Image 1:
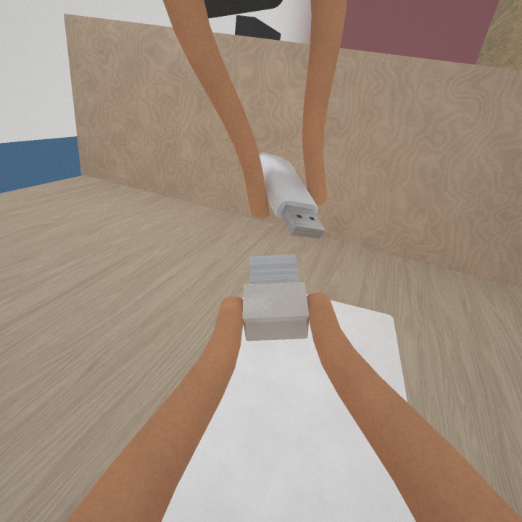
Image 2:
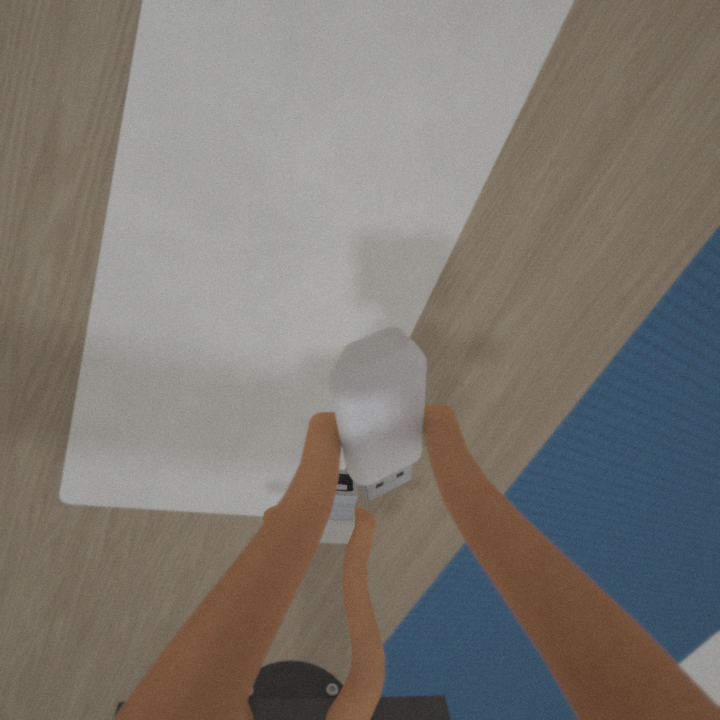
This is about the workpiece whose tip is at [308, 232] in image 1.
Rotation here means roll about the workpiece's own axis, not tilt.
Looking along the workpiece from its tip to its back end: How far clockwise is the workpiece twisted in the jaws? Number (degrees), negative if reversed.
25
